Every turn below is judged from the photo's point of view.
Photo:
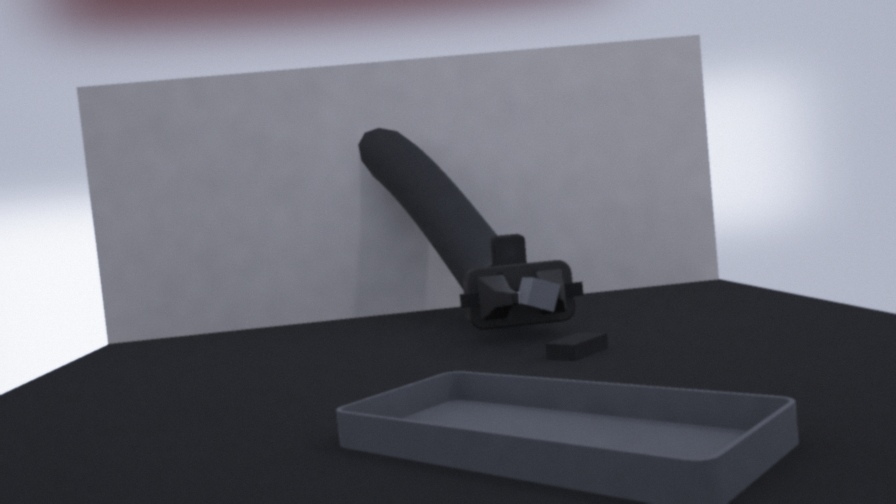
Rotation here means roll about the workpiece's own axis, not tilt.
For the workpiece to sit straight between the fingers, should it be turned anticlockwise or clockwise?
anticlockwise
